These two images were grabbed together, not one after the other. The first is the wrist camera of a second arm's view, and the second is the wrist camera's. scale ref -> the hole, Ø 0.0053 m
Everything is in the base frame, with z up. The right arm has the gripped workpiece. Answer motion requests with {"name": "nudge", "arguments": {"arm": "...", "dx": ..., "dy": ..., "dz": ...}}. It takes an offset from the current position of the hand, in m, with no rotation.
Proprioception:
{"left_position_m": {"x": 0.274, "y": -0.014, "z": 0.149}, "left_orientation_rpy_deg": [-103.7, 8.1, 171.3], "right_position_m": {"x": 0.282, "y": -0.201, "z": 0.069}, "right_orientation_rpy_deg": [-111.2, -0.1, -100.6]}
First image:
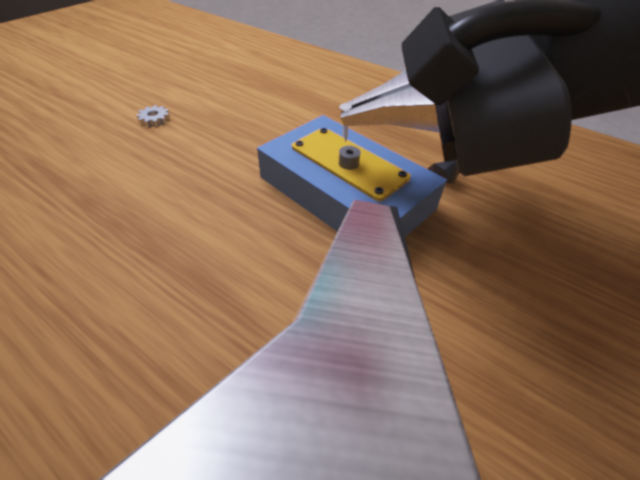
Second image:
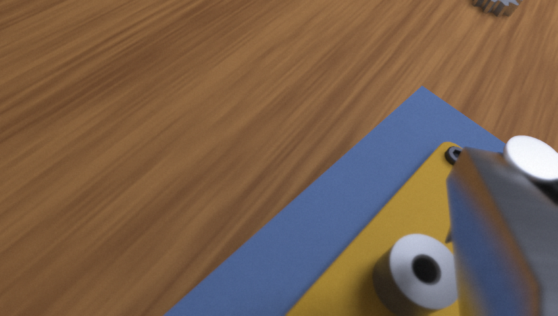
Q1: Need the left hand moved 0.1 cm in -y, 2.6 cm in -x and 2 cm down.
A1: {"name": "nudge", "arguments": {"arm": "left", "dx": -0.026, "dy": -0.001, "dz": -0.020}}
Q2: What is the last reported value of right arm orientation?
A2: [-111.2, -0.1, -100.6]
